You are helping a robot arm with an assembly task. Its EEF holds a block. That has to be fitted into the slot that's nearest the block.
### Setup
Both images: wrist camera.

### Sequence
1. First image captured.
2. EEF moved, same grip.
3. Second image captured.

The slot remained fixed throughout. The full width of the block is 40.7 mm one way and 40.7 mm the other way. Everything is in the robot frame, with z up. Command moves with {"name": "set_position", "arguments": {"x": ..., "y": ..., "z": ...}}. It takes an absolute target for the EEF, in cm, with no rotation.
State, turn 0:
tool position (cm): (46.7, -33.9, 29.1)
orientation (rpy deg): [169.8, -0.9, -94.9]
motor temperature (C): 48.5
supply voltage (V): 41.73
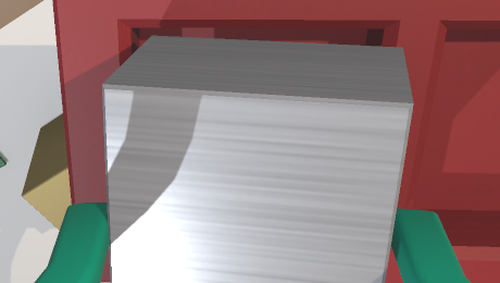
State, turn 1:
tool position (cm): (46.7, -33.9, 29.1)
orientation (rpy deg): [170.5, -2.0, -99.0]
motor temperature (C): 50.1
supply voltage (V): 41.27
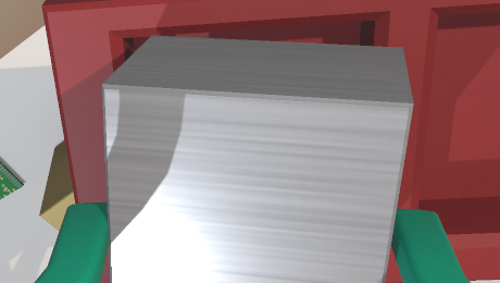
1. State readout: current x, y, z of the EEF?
(46.7, -33.9, 29.1)
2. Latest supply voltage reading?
41.27 V
